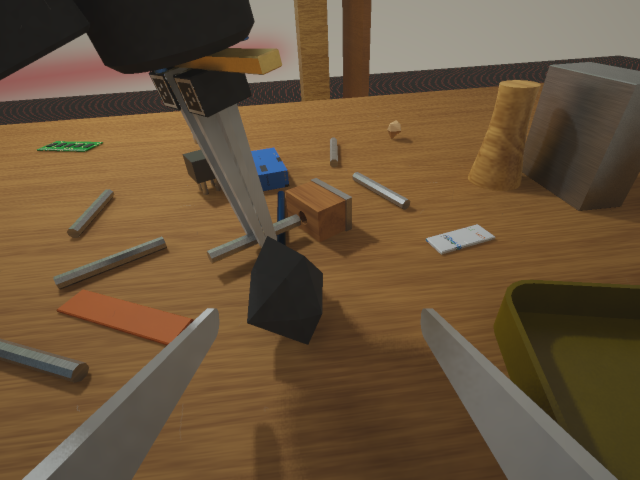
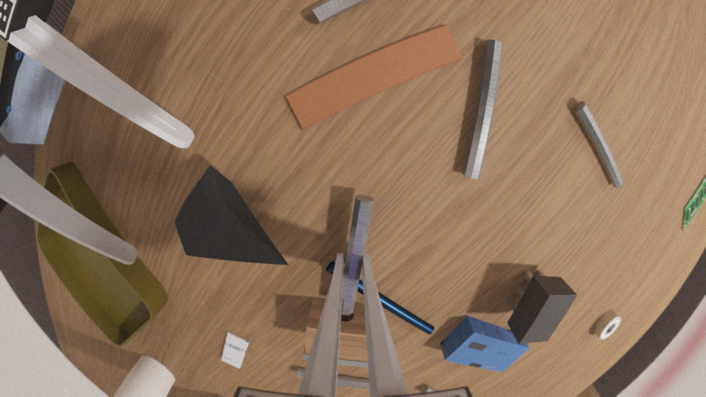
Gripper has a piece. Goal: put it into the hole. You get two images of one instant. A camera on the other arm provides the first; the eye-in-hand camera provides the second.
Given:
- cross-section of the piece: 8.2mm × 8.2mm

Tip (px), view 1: (297, 220)
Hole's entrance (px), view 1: (302, 218)
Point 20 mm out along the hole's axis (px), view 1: (278, 228)
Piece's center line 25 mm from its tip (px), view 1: (267, 233)
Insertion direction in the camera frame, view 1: [0.80, -0.38, 0.46]
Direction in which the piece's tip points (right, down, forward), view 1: [0.80, -0.38, 0.46]
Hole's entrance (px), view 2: (344, 315)
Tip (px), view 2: (345, 309)
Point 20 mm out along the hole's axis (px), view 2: (349, 288)
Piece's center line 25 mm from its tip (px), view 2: (351, 274)
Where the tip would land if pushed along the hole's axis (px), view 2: (344, 315)
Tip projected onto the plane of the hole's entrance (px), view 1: (302, 218)
